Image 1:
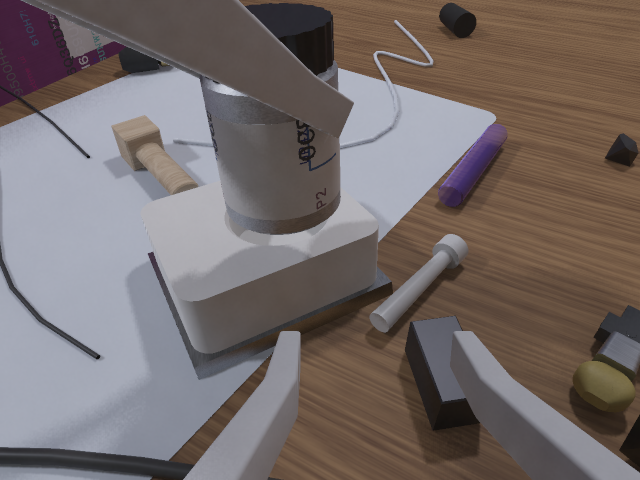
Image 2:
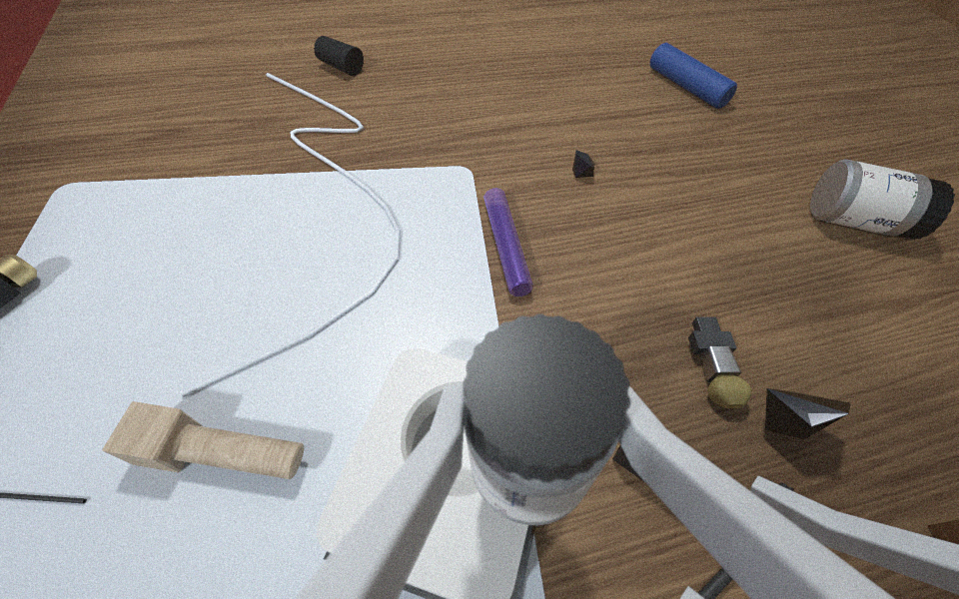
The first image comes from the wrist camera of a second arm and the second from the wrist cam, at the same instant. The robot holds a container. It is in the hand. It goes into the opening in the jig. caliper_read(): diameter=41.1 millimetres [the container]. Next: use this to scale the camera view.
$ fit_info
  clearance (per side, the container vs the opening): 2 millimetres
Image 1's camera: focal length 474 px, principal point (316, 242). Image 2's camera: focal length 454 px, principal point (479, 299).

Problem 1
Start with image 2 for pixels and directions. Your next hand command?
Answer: Shift the container 0.0269 m to the left and 0.0186 m away from the viewer. Then push it straight in.
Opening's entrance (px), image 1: (278, 211)
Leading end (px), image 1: (283, 203)
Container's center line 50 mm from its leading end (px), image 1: (268, 63)
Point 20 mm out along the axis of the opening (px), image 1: (274, 172)
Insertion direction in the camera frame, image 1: [0.05, 0.78, 0.63]
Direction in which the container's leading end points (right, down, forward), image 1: [0.05, 0.78, 0.62]
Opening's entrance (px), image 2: (458, 434)
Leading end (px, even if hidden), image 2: (530, 461)
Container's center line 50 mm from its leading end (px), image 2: (541, 403)
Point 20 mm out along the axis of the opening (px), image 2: (455, 416)
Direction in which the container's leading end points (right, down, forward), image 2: [0.03, 0.59, 0.81]
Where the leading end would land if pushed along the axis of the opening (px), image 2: (525, 480)
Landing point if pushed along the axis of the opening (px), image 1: (289, 257)

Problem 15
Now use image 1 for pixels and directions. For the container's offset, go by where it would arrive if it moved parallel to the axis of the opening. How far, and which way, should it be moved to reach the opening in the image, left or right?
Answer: 2.4 mm left

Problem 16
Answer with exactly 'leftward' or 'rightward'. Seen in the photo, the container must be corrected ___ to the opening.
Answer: leftward
